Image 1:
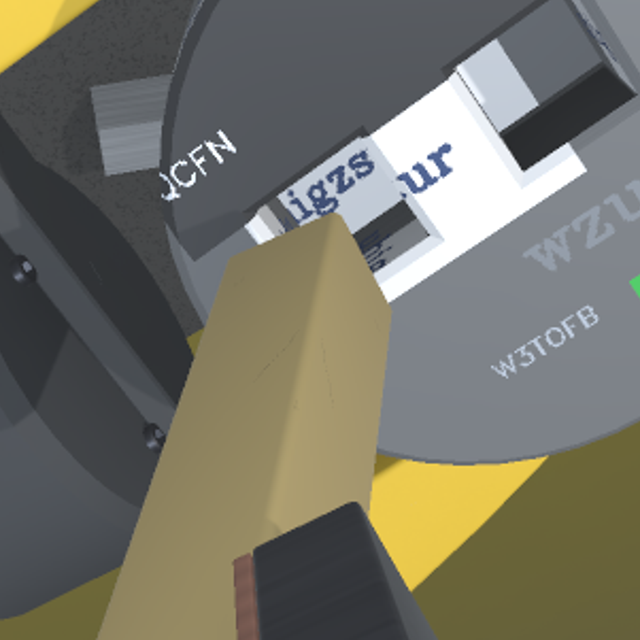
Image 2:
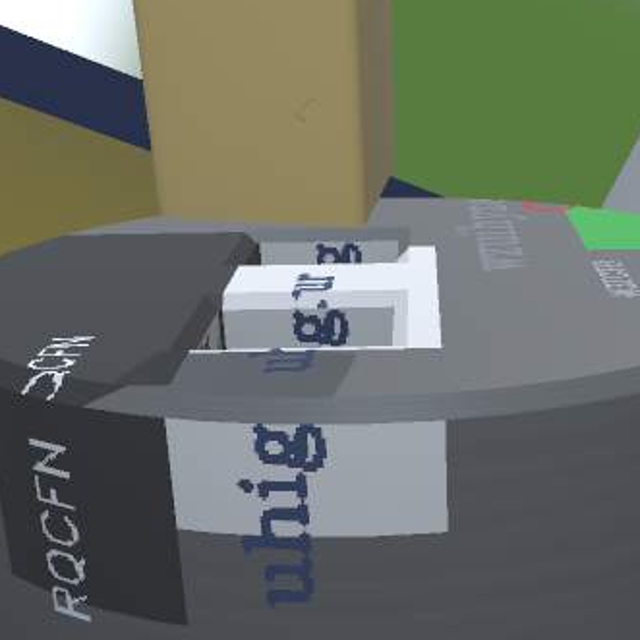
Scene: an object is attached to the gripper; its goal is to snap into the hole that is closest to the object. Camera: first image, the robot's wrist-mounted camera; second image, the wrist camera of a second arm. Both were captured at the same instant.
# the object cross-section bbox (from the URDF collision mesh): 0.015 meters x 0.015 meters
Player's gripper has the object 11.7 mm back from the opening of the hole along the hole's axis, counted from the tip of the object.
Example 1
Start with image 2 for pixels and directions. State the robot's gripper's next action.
Swing the object's rear end 10 degrees farther from the camera, pivoting on its tip. Roll it 8 degrees counterclockwise, as seen from its rear end. Move the object 5.7 mm farther from the camera. Then slide it straight in.
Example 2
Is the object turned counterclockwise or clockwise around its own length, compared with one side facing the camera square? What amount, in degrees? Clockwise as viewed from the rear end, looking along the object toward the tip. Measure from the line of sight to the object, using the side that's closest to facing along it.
15 degrees clockwise
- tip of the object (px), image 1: (309, 287)
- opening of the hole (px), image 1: (343, 226)
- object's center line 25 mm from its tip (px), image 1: (283, 401)
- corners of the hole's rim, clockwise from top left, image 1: (255, 214), (360, 139), (431, 238), (328, 308)
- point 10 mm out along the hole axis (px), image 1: (348, 254)
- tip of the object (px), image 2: (284, 187)
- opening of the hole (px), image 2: (298, 317)
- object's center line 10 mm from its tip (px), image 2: (273, 51)
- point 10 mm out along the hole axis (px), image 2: (290, 196)
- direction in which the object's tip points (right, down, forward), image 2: [-0.01, 0.84, 0.54]
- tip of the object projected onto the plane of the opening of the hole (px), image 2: (294, 336)
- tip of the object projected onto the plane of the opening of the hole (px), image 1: (306, 254)
